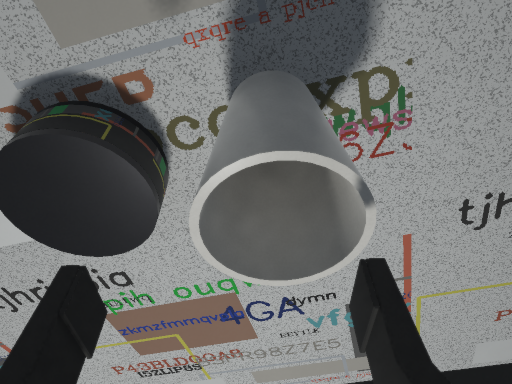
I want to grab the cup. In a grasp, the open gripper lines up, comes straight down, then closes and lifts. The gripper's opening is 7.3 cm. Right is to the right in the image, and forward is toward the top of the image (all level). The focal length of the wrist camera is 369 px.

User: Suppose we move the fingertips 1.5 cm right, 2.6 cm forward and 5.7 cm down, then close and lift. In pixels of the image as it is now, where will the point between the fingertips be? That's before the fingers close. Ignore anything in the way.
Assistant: (272, 110)

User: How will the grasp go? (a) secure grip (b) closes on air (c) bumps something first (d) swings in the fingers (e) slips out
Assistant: e
